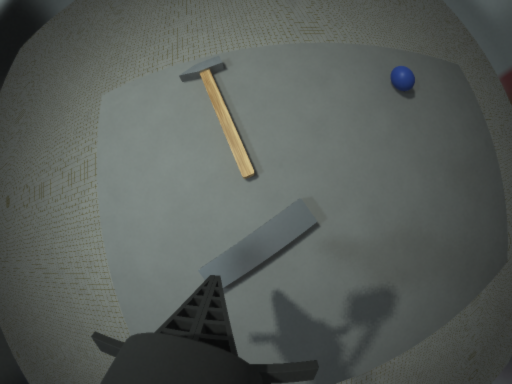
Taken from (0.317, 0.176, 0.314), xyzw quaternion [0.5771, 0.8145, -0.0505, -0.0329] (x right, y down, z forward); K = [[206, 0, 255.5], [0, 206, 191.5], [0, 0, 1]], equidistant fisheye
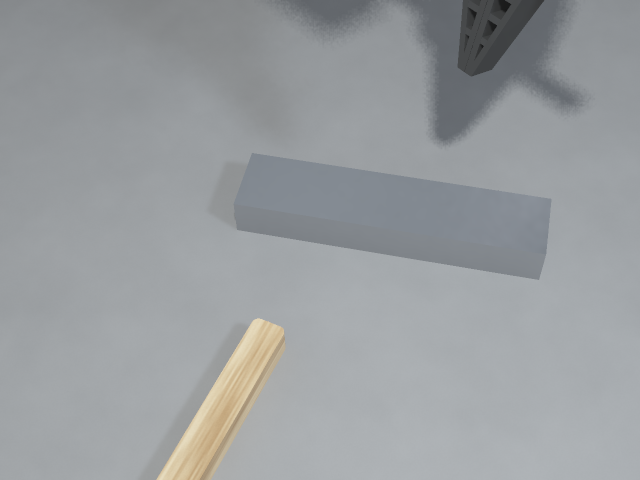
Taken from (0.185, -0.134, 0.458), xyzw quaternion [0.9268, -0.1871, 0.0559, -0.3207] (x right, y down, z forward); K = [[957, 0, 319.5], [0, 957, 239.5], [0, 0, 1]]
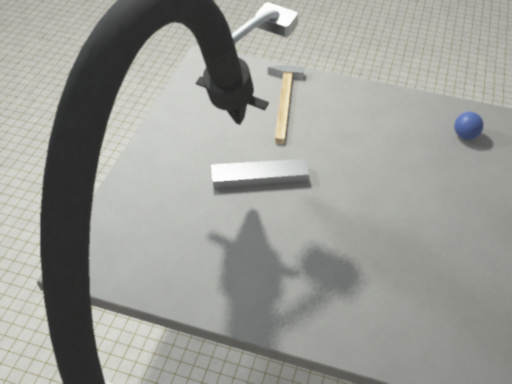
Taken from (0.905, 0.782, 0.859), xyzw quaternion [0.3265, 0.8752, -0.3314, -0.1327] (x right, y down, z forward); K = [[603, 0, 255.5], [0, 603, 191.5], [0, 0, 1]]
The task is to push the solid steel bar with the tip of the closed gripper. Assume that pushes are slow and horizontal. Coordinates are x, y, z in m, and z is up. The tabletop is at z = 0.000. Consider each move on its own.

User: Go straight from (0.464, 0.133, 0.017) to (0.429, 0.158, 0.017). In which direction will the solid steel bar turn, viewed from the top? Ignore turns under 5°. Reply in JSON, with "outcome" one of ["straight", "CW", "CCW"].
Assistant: {"outcome": "straight"}

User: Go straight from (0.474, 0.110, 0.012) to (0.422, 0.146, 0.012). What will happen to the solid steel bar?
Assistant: It slides along with almost no turn.

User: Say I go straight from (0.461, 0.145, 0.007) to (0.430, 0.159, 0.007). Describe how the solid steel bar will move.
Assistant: It slides along with almost no turn.

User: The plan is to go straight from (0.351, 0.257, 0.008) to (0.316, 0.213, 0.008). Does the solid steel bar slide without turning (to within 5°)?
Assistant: No

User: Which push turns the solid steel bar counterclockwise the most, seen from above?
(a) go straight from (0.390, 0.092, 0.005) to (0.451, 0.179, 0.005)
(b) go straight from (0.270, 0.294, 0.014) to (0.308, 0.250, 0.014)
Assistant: (a)

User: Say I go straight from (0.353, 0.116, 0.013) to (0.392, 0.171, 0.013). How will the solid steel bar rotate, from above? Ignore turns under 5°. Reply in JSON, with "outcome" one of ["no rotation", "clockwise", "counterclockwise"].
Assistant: {"outcome": "counterclockwise"}
